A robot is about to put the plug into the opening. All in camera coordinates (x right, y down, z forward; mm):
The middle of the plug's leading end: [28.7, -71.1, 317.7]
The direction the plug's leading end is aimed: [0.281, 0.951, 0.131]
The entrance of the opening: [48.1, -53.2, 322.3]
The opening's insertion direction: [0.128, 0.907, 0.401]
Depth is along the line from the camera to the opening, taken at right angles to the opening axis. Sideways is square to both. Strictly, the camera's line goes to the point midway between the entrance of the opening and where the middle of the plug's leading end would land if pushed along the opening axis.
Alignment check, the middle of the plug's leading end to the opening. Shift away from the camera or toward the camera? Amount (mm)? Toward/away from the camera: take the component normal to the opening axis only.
1 mm toward
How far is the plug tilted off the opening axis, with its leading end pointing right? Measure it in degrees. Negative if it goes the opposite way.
11
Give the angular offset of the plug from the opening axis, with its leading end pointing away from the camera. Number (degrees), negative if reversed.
-15
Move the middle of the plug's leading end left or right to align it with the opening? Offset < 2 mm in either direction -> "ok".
right
